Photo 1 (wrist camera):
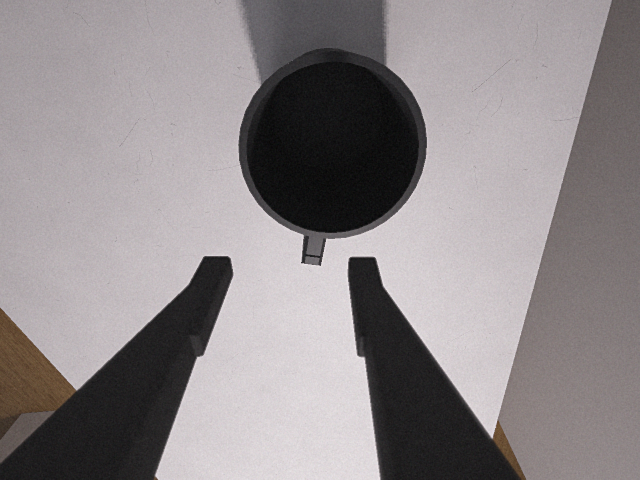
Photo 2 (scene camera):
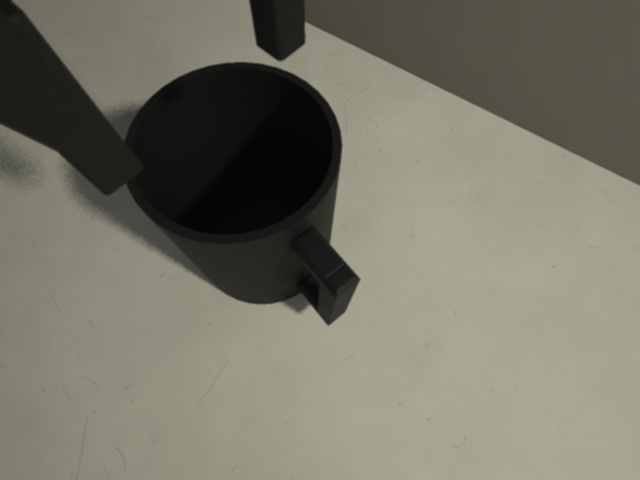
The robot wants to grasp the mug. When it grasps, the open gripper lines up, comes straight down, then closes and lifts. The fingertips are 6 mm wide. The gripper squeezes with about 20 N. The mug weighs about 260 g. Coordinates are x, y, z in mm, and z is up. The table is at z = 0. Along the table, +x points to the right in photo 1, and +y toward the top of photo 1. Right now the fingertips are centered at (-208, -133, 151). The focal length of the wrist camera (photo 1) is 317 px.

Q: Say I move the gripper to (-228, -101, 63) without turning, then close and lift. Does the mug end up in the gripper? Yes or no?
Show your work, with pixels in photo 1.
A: Open fingertips: (226, 119) and (301, 119)
Their height above the table: 63 mm
Way in: clear.
The fingers overlap it by 38 mm from their tips.
Width at the pads: 4 mm
Once gripped, the pads press on it head-on.
Weight: about 260 g
Center of mass: (327, 139), 41 mm horizontally from the middle of where it's gripped
The pads can hold that.
Answer: Yes
